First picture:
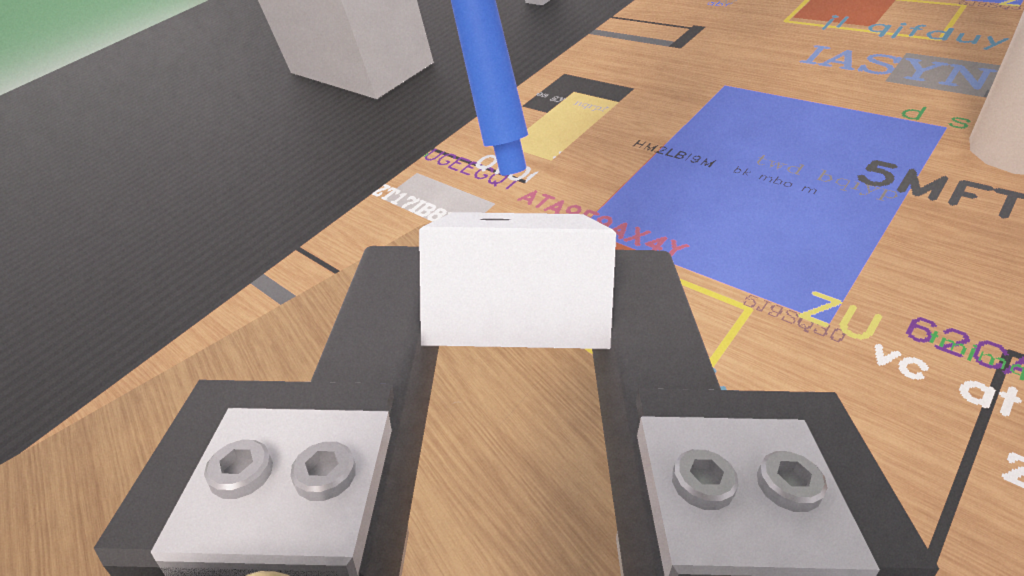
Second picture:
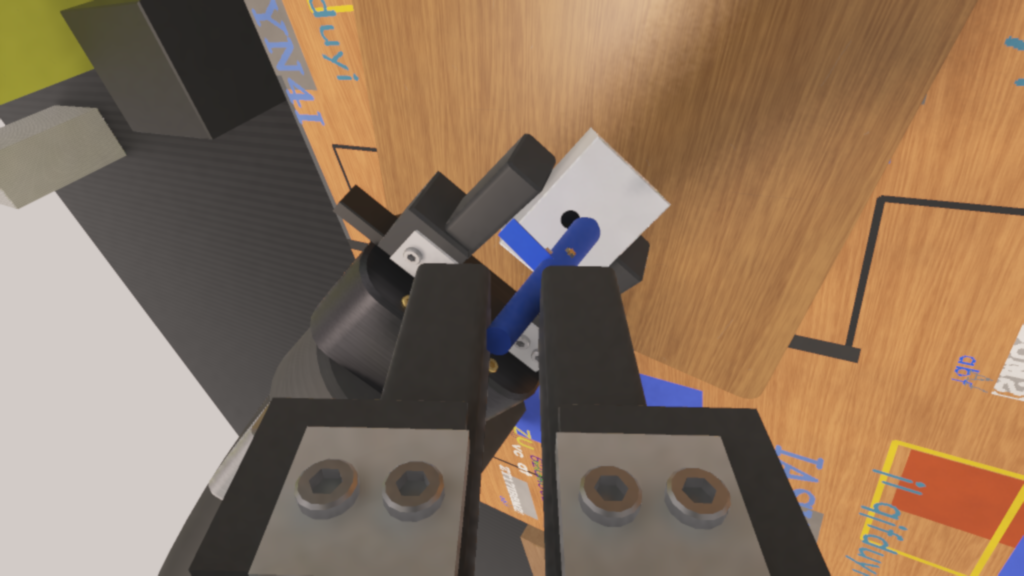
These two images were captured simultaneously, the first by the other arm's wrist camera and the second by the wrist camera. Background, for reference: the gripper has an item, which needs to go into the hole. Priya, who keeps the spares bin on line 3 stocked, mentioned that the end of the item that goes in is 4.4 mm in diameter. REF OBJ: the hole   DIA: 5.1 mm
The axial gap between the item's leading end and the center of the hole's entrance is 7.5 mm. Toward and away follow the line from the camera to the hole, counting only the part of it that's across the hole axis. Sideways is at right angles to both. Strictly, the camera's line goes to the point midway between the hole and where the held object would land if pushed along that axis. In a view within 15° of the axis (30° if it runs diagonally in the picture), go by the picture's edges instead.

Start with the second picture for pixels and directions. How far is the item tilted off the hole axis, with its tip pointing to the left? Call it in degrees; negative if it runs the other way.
-17
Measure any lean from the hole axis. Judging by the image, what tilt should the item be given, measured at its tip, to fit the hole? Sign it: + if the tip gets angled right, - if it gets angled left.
-17°
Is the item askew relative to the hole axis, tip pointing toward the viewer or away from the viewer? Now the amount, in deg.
away, 7°
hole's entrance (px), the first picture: (495, 219)
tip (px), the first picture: (513, 171)
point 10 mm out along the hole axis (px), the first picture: (495, 154)
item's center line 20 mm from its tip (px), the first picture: (482, 39)
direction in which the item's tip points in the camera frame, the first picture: [0.23, 0.90, 0.37]
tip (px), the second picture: (589, 226)
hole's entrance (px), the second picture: (570, 219)
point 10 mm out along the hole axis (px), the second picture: (573, 231)
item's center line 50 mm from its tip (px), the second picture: (526, 304)
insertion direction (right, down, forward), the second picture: [0.02, -0.39, 0.92]
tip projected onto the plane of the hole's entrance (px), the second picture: (586, 217)
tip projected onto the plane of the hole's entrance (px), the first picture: (512, 218)
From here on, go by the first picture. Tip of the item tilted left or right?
Right
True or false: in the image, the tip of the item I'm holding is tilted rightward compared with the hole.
True
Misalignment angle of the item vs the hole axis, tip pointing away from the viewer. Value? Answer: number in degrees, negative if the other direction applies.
11
